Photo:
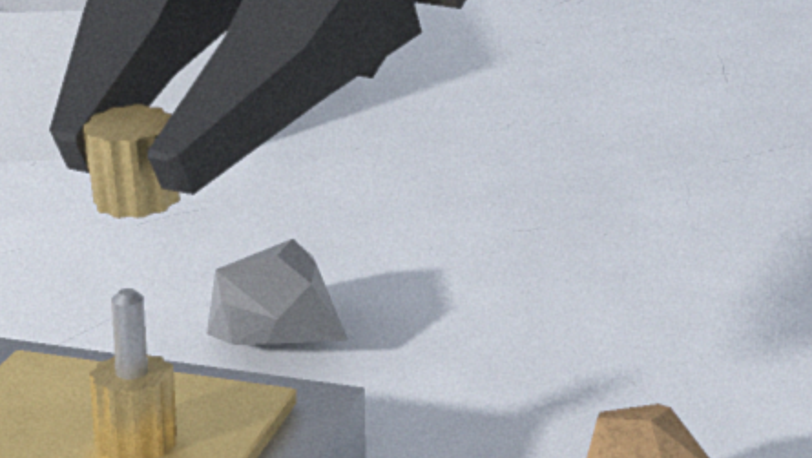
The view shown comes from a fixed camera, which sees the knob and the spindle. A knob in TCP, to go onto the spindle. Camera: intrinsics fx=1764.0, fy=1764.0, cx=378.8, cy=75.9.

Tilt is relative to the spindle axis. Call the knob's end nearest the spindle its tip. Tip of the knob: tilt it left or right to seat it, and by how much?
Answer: Left by 3°
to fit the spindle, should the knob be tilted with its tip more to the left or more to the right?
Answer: left
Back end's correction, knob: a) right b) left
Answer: a
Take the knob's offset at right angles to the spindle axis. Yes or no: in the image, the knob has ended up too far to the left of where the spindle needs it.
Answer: No
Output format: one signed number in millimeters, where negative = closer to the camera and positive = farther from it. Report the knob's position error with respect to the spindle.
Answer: -7.9
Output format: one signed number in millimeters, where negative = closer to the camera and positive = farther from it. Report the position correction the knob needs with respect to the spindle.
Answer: 7.9
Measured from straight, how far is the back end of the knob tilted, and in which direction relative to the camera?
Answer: 4°, toward the camera
